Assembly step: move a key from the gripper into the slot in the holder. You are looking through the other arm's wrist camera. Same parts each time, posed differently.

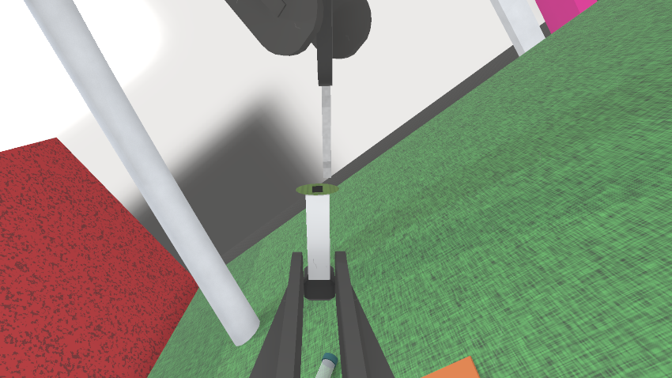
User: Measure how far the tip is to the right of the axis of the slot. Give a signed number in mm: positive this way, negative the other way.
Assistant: 3
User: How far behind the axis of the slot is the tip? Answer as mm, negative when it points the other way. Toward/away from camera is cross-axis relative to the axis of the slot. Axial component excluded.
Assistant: 2
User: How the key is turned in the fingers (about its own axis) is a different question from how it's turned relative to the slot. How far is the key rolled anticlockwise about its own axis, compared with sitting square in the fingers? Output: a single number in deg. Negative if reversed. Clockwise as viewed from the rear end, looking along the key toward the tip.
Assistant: 27.9
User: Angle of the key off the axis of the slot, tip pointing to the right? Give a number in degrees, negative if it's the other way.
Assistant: 0.2
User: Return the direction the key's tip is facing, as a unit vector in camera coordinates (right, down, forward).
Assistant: [0.05, 0.87, 0.49]
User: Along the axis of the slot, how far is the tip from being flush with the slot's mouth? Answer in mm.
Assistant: 3 mm

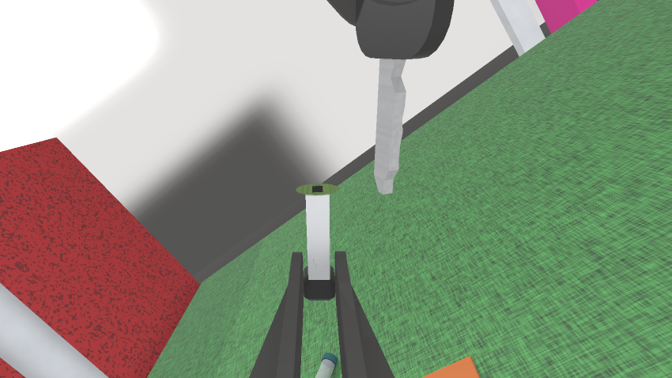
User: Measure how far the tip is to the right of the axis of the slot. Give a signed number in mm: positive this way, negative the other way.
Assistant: 16
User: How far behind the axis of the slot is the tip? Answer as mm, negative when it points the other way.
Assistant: -27
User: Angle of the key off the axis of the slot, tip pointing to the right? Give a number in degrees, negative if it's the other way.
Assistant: -0.4
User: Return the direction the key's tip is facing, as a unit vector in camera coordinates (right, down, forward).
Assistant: [0.04, 0.90, 0.44]
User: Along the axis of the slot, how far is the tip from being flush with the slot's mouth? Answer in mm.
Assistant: 7 mm

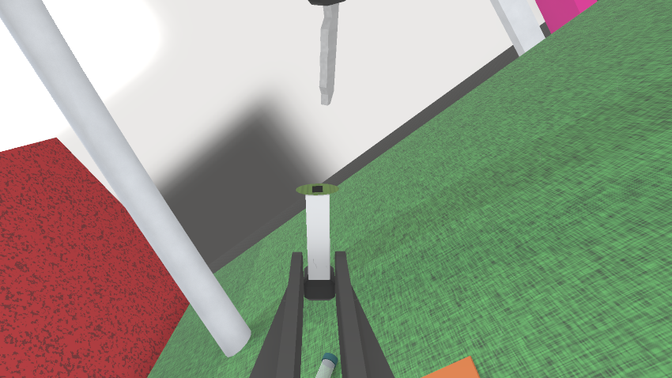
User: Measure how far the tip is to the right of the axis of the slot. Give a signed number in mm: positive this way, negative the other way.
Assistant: 3
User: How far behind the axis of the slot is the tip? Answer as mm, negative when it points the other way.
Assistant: 11
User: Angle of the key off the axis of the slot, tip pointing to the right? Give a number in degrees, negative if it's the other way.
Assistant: -3.2
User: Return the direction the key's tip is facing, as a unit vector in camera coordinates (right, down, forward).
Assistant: [-0.01, 0.80, 0.60]
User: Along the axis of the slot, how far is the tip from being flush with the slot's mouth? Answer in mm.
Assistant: 22 mm

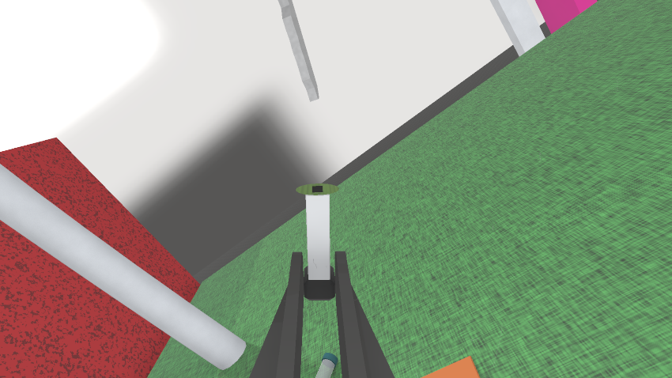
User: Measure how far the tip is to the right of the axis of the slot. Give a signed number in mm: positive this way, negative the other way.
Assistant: 0
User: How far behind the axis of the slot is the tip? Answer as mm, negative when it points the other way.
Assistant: 0
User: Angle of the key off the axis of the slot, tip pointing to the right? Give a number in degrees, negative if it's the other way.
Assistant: 16.4
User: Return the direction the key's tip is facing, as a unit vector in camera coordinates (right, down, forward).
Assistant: [0.32, 0.87, 0.38]
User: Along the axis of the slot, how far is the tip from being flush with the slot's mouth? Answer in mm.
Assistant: 24 mm

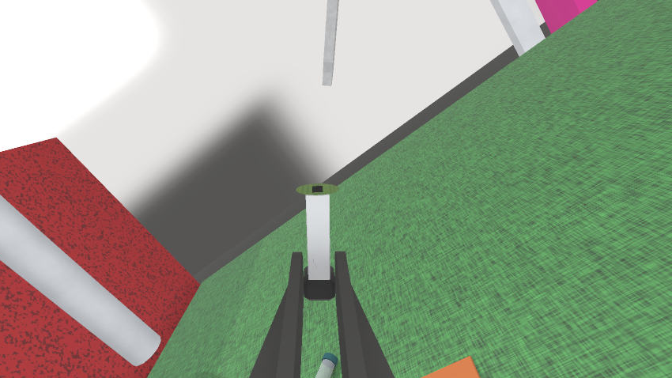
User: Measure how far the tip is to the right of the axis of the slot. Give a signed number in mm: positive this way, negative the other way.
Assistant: 3
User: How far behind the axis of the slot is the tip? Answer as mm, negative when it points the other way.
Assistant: -6
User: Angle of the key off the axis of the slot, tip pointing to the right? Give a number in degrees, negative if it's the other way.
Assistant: -4.9
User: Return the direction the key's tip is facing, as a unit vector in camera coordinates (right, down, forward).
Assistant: [-0.04, 0.86, 0.51]
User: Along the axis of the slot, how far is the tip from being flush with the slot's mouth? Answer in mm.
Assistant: 27 mm

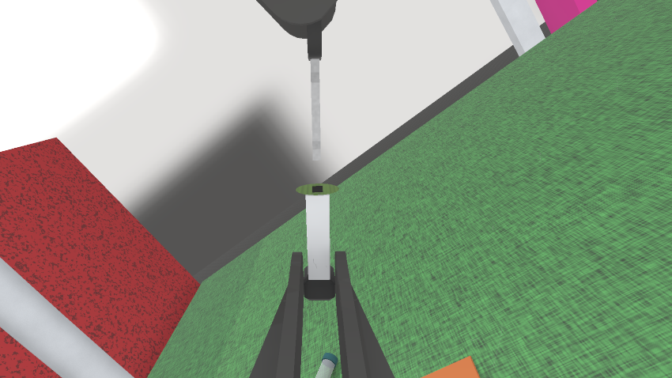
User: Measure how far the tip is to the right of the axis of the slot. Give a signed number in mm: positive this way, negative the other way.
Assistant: 0
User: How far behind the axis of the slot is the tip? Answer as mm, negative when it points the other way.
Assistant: 0
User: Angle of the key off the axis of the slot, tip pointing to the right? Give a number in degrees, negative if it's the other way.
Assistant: 0.0
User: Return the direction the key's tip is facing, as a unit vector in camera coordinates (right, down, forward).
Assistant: [0.04, 0.93, 0.36]
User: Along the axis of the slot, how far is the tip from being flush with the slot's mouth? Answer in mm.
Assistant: 8 mm

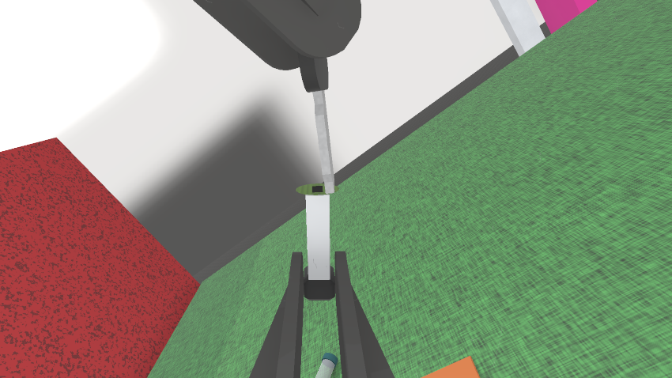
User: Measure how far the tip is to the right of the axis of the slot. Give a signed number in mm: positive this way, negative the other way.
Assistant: 3
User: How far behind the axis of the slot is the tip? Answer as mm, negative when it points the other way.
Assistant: -8
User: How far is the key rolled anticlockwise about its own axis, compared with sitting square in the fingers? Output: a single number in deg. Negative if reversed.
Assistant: -28.9
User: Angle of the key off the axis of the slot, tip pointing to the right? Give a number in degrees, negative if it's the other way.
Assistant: 6.1
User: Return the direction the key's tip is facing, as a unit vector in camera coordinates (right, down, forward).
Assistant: [0.14, 0.93, 0.34]
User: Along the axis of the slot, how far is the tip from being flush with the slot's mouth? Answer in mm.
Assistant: 1 mm

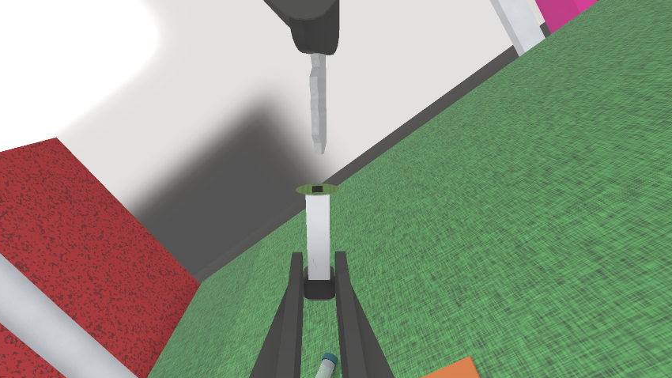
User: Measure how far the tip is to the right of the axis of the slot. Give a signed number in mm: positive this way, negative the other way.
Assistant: 1
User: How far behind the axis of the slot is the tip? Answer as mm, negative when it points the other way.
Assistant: 1
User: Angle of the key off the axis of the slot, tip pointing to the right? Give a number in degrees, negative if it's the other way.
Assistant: -0.1
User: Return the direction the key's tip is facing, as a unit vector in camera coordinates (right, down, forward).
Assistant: [0.03, 0.94, 0.34]
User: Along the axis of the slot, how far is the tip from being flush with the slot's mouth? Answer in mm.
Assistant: 10 mm
